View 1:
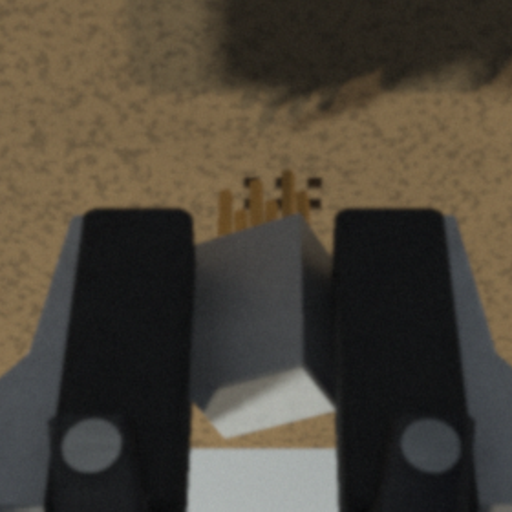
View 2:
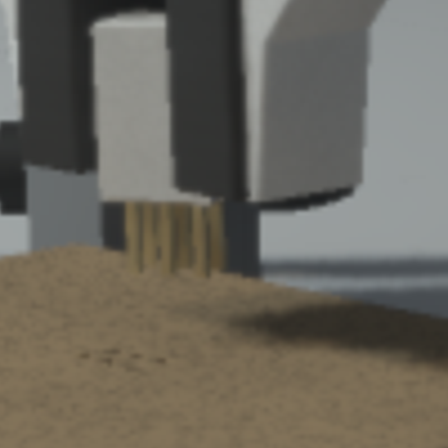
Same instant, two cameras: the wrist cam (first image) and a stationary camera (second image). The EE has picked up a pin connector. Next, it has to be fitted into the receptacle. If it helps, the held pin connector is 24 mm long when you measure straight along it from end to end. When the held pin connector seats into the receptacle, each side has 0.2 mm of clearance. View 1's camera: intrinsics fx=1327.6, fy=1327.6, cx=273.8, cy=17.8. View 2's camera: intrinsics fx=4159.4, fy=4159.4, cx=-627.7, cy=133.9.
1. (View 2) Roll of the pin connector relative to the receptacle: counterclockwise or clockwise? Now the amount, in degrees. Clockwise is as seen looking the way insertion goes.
25° counterclockwise
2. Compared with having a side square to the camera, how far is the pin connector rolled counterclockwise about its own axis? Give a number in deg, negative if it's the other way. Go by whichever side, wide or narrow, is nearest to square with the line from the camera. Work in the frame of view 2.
-27
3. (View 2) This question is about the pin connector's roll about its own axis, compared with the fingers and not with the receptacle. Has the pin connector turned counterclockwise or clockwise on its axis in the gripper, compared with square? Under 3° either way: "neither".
counterclockwise
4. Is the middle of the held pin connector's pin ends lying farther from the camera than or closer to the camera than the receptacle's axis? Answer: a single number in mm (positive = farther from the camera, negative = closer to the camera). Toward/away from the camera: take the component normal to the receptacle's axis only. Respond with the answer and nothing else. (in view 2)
6.6
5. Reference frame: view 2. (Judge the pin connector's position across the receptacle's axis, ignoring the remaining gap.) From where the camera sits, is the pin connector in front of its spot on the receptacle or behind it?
behind
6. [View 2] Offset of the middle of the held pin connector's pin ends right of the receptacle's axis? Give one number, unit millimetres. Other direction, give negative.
5.2
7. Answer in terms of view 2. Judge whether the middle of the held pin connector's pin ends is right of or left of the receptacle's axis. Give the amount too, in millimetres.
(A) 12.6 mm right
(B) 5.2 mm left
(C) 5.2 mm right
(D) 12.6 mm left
C
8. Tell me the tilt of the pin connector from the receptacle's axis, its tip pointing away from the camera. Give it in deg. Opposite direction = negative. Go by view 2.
0
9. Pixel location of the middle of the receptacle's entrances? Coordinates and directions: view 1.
(283, 193)
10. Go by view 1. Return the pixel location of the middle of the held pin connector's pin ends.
(264, 193)
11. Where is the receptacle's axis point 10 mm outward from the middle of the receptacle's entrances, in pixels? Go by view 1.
(283, 266)
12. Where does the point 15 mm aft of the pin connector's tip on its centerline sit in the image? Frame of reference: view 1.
(263, 315)
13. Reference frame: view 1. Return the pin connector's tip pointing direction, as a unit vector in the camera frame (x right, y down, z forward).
[0.00, -0.67, 0.75]
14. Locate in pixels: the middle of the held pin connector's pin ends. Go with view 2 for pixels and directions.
(177, 271)
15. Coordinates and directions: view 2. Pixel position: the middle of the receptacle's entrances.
(125, 358)
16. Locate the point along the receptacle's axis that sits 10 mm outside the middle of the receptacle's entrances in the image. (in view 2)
(120, 254)
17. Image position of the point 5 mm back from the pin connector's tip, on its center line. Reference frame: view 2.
(175, 220)
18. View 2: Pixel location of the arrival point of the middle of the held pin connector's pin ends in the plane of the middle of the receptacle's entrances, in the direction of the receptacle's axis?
(180, 342)
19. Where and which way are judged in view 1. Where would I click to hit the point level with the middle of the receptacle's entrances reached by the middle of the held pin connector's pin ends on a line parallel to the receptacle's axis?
(264, 143)
